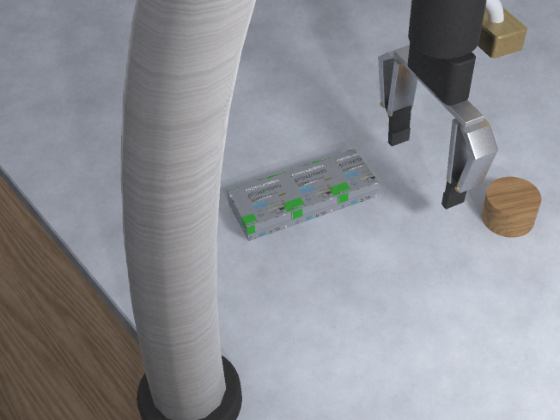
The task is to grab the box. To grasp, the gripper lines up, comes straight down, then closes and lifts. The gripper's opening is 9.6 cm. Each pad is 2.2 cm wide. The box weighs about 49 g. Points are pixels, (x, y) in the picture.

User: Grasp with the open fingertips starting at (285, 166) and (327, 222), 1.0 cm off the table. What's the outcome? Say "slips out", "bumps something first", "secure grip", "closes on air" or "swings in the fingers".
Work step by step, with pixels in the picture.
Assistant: Way in: clear.
The fingers overlap it by 1.2 cm from their tips.
Width at the pads: 5.8 cm
Once gripped, the pads press on it head-on.
Weight: about 49 g
Center of mass: (303, 193), 0.3 cm horizontally from the middle of where it's gripped
The pads can hold that.
Answer: secure grip
